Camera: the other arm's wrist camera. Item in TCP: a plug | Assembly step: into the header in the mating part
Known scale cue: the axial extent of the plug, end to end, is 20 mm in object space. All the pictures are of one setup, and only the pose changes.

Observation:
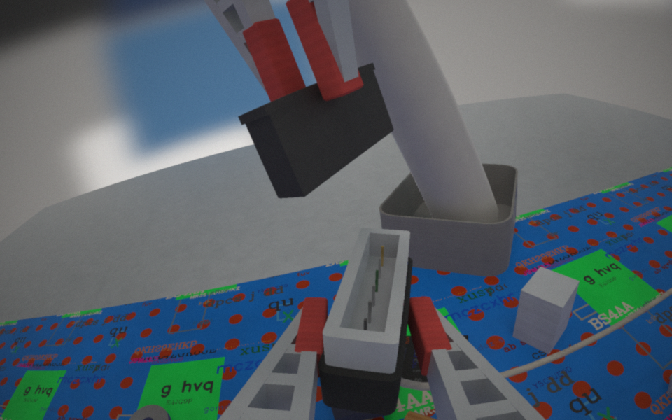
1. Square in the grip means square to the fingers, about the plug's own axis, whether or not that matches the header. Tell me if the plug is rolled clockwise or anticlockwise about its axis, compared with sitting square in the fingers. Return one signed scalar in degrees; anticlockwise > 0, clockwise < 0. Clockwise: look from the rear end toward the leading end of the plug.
0

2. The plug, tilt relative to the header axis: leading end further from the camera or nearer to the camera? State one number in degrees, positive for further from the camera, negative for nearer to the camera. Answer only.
0

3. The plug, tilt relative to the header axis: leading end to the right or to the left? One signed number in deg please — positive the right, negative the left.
+19

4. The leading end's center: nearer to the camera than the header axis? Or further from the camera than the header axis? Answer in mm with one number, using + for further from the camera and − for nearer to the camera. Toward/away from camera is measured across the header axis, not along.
+14.0

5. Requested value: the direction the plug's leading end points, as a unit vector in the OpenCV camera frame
[0.35, 0.86, 0.37]

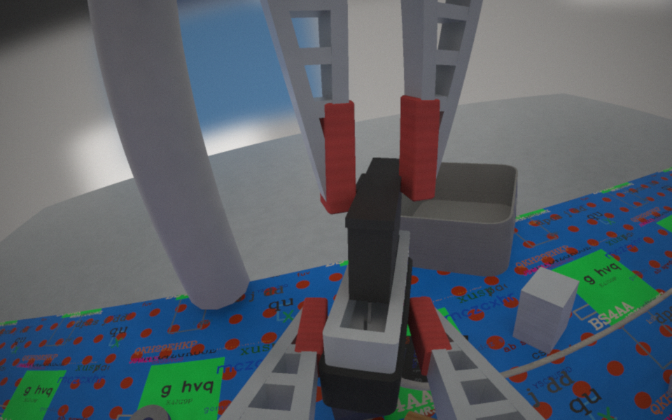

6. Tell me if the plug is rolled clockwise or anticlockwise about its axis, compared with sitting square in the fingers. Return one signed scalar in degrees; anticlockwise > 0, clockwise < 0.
-29

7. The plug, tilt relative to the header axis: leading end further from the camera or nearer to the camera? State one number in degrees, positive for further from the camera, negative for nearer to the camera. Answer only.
0

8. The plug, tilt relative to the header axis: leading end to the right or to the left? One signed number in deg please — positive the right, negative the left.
0

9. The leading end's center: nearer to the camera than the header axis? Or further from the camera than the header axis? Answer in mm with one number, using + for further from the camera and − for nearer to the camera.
+8.0

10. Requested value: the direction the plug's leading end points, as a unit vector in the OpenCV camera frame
[0.03, 0.91, 0.42]

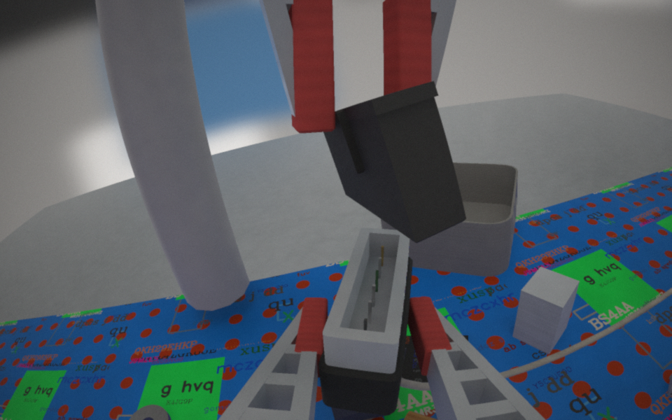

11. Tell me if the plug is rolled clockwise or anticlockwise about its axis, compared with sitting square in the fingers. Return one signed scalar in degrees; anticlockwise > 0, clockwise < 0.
0

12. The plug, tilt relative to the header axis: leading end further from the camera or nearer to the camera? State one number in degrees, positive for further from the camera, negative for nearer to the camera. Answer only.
-5

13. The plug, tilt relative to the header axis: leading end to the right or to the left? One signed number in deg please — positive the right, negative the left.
+18

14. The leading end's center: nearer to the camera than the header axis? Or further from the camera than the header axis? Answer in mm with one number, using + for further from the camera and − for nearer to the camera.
-7.6

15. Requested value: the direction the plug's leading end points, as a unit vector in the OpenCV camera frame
[0.33, 0.90, 0.28]

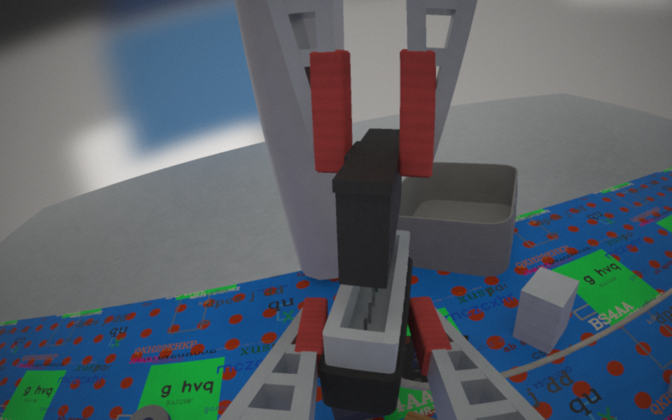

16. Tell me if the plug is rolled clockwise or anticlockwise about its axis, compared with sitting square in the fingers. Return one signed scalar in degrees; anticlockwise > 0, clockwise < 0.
0

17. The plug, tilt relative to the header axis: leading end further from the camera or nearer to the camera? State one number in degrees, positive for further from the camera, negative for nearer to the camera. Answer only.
0

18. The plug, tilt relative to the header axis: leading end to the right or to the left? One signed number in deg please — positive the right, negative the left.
0

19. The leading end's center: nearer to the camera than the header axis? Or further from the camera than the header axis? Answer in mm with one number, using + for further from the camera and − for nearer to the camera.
0.0

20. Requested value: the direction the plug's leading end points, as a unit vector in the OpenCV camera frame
[0.03, 0.91, 0.42]

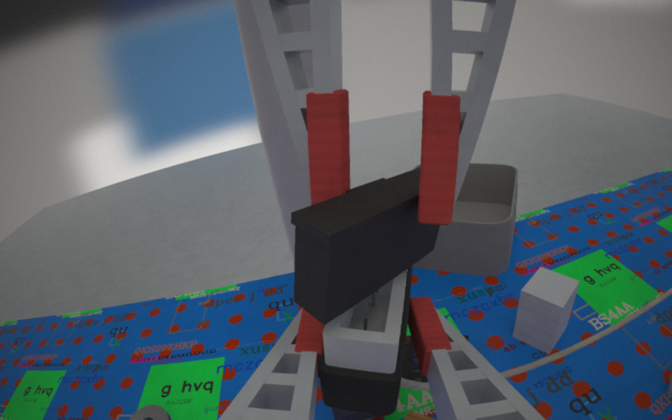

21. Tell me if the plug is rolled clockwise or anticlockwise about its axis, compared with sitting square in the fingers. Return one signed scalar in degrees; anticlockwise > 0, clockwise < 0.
-31

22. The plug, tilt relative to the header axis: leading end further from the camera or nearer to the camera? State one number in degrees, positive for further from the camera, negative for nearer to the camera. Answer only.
+2

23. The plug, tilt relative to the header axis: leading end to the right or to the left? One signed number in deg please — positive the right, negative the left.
-7

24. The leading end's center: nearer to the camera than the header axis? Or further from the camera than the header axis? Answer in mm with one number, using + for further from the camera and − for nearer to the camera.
-4.6

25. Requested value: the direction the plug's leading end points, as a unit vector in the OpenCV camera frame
[-0.08, 0.88, 0.46]

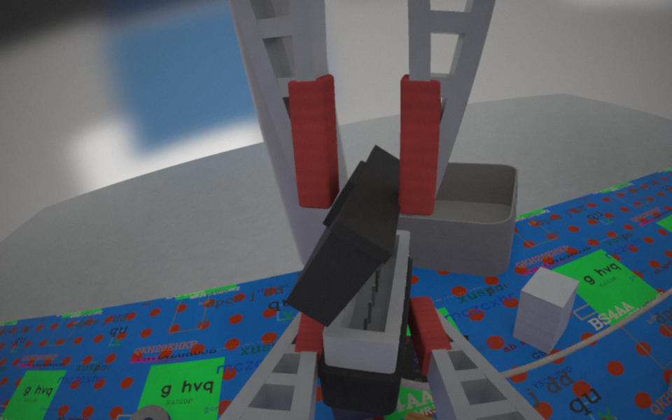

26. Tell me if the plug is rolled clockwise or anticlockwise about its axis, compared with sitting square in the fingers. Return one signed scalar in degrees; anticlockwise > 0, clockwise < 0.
0

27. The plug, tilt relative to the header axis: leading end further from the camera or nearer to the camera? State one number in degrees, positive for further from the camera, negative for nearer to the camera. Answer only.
+7

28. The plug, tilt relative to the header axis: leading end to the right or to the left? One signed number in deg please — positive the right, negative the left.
-30

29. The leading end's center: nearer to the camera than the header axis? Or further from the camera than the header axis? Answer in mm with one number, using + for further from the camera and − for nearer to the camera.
-4.5

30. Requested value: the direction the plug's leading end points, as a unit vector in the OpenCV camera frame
[-0.47, 0.74, 0.49]

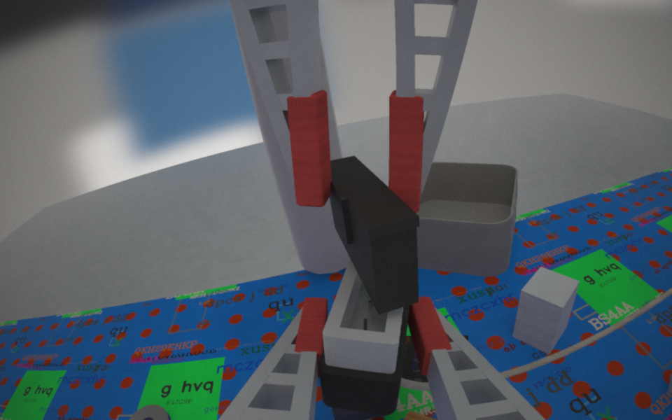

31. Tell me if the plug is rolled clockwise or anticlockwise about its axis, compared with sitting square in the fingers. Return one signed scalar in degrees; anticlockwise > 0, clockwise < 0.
+26

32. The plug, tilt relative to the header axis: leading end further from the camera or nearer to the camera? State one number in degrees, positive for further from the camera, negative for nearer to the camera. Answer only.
+2

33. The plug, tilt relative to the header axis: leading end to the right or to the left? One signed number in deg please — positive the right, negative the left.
+6

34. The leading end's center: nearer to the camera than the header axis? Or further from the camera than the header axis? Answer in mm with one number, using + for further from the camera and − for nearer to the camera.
+2.5

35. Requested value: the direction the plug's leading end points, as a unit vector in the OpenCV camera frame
[0.15, 0.89, 0.43]

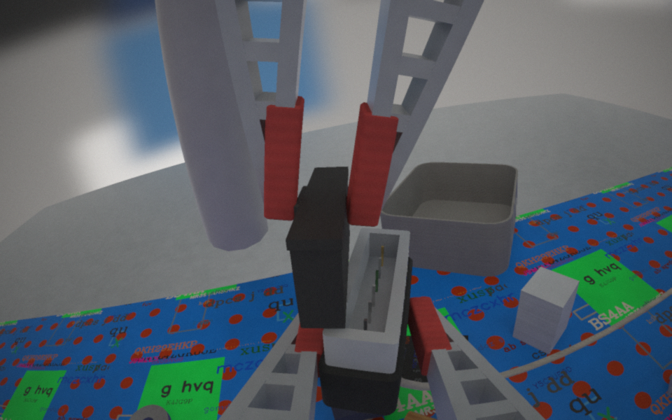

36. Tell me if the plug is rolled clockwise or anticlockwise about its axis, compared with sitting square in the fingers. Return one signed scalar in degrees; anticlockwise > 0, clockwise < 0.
-6

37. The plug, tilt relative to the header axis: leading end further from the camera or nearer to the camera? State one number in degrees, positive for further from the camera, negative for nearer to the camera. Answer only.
-1

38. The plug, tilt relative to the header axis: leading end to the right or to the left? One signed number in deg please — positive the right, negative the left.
+1

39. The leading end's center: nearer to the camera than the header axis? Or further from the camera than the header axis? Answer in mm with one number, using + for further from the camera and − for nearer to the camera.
-0.7

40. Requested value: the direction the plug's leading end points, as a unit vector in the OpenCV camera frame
[0.05, 0.92, 0.40]
